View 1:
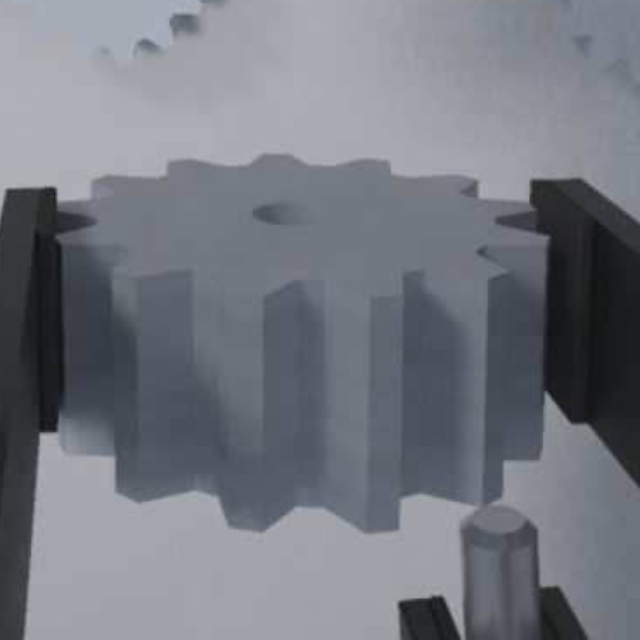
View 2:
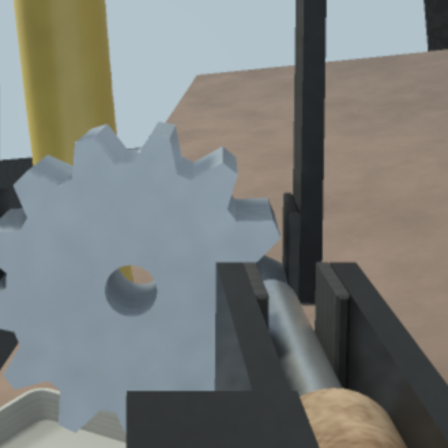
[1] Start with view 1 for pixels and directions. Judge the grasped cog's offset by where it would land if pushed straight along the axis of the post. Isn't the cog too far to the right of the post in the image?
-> No
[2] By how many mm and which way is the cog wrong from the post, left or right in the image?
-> 19 mm left
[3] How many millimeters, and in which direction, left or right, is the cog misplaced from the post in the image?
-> 19 mm, left
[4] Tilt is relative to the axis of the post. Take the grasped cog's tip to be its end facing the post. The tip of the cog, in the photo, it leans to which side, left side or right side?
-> left
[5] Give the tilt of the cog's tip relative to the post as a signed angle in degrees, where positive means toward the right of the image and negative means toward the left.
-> -4°
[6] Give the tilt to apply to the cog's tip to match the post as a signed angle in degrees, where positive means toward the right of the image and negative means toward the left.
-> +4°
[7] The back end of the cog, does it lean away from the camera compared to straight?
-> Yes
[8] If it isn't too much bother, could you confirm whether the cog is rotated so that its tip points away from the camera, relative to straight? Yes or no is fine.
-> No
